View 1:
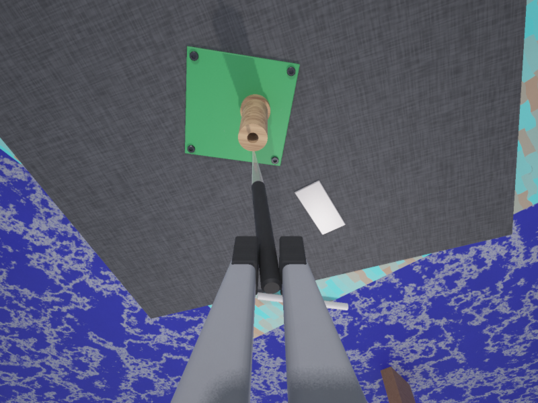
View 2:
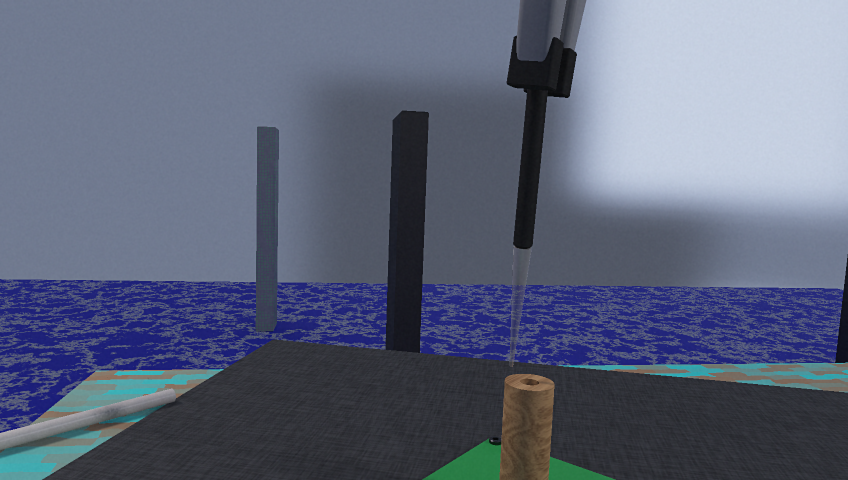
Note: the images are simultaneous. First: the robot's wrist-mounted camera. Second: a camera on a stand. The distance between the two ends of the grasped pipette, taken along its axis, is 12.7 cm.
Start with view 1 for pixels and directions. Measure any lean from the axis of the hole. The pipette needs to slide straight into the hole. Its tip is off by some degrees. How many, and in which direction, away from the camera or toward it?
5 degrees, away from the camera.

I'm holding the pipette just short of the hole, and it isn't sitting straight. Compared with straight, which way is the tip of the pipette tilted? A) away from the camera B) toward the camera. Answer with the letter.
A

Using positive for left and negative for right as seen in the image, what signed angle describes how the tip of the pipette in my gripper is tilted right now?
5°

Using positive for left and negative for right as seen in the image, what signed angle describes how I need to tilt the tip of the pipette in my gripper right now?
-5°

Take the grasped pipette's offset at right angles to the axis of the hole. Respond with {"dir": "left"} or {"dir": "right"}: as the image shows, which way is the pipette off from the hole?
{"dir": "right"}

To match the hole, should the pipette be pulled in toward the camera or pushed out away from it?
Pulled in

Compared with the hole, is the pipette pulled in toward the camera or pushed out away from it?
Pushed out
